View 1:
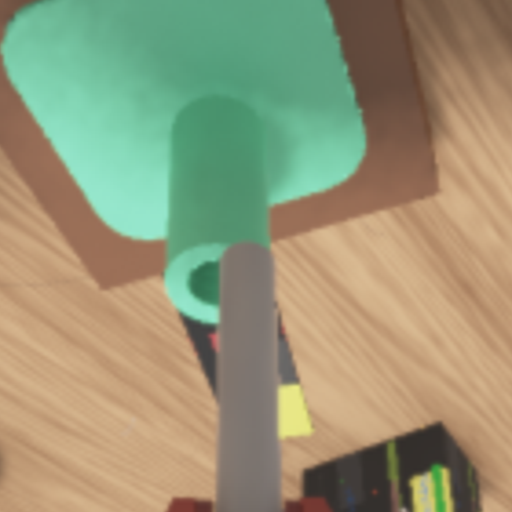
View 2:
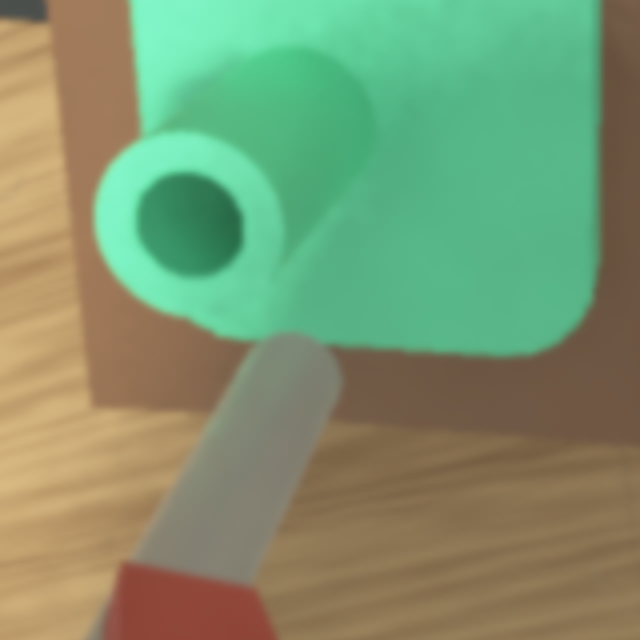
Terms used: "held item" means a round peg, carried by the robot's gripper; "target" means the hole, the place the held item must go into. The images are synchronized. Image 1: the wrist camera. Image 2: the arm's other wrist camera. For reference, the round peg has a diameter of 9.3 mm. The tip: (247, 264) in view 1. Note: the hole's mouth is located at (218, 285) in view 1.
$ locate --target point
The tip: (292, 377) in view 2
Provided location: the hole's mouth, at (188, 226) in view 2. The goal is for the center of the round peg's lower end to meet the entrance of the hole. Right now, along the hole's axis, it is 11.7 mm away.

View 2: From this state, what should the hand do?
Swing the round peg's rear end 3° left, pivoting on its tip. Shift the round peg 14 mm left and 10 mm up in the image. Then guide it straight in.
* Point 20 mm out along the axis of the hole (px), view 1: (217, 370)
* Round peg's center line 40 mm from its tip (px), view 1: (248, 456)
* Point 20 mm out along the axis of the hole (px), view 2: (117, 295)
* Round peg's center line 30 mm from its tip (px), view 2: (214, 526)
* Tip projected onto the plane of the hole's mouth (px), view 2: (324, 333)
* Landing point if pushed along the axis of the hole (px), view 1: (246, 214)
